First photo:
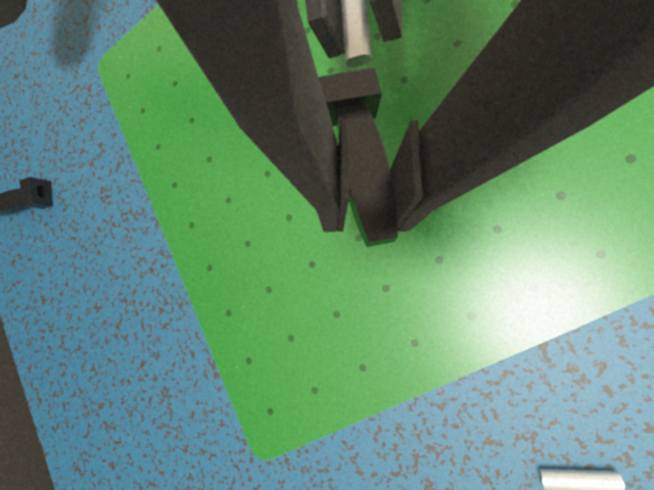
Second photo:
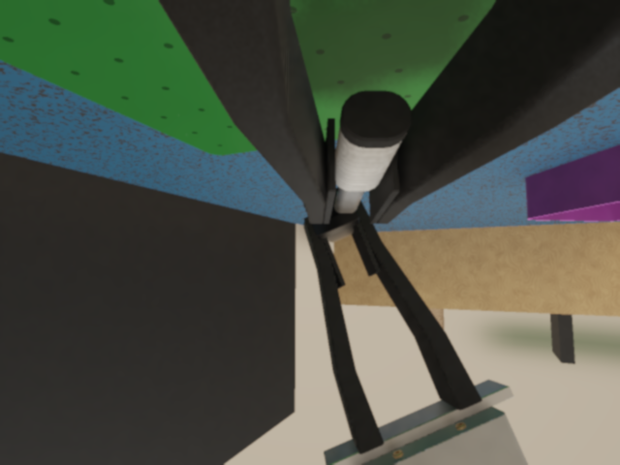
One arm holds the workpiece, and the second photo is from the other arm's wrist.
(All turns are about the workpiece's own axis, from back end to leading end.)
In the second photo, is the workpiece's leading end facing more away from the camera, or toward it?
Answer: Toward
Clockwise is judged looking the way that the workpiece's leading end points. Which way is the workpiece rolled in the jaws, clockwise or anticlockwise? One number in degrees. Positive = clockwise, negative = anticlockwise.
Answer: 1
